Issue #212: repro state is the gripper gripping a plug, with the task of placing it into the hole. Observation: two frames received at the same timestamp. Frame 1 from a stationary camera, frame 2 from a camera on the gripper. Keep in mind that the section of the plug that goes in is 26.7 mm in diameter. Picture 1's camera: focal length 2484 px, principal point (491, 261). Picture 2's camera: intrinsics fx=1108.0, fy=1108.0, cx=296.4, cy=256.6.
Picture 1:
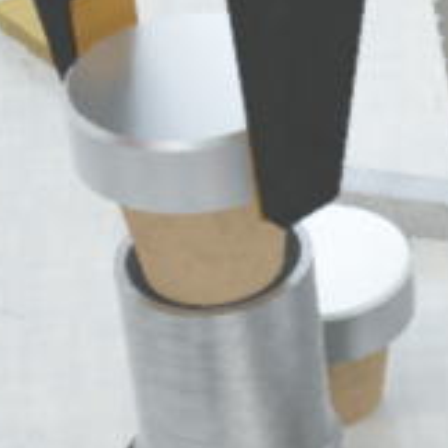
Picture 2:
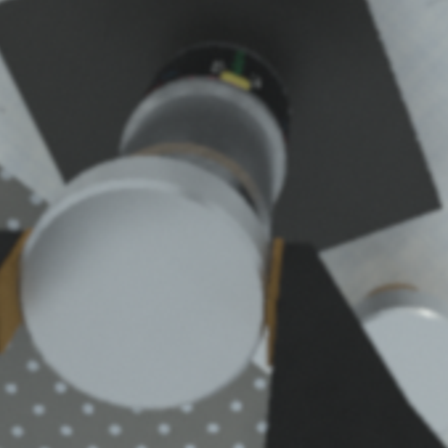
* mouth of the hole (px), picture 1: (213, 255)
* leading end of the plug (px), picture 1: (214, 263)
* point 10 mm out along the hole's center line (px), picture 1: (206, 202)
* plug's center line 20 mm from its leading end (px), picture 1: (199, 154)
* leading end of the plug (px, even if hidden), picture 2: (170, 219)
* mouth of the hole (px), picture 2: (181, 227)
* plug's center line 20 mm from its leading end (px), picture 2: (154, 265)
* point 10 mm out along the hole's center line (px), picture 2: (174, 249)
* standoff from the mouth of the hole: 0.02 cm
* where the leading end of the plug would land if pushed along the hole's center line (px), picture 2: (170, 219)
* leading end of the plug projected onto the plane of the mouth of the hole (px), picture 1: (214, 264)
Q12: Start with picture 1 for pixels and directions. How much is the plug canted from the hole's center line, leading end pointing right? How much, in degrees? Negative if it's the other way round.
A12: 0
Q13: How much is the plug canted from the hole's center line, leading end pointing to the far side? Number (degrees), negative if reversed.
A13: 0
